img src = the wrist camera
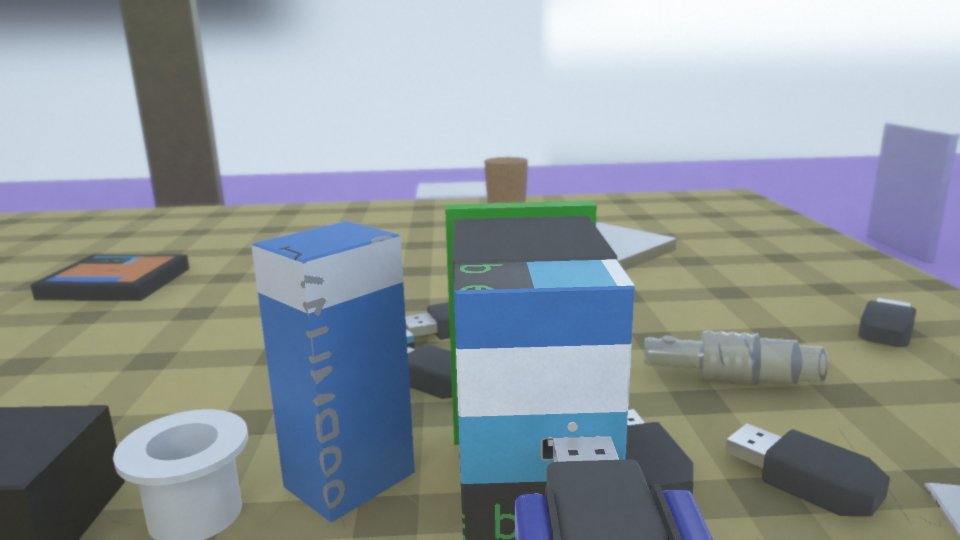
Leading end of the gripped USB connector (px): (581, 445)
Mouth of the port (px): (571, 448)
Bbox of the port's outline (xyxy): [542, 437, 601, 459]
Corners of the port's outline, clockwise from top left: (542, 439), (601, 437), (600, 457), (542, 459)
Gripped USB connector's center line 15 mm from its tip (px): (594, 491)
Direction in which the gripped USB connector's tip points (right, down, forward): [-0.02, -0.32, 0.95]
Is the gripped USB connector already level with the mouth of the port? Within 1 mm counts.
Yes
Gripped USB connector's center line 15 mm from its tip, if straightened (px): (594, 490)
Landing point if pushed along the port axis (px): (581, 445)
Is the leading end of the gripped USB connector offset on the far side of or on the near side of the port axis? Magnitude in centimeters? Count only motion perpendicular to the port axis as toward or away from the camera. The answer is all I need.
0.01 cm to the near side
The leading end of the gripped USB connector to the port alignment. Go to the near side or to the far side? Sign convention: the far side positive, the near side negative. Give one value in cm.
0.01
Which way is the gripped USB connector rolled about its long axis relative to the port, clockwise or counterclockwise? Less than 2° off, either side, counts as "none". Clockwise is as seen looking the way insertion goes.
none
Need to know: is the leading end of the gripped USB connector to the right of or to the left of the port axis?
Right
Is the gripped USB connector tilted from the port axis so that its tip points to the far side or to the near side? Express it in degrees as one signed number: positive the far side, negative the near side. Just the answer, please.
0
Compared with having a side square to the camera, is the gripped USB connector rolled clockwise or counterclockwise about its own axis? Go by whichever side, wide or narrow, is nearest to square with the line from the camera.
Clockwise
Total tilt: 0°
